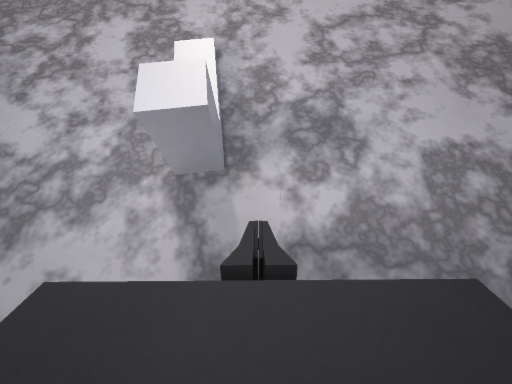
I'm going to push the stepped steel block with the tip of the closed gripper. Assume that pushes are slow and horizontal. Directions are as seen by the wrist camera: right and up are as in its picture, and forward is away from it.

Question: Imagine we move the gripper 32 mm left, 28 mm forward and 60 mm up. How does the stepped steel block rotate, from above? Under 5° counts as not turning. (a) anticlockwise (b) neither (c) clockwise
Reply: b

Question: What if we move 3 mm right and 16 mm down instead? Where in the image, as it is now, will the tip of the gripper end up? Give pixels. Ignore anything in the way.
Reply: (263, 260)

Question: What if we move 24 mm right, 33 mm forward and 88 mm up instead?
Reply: (292, 93)
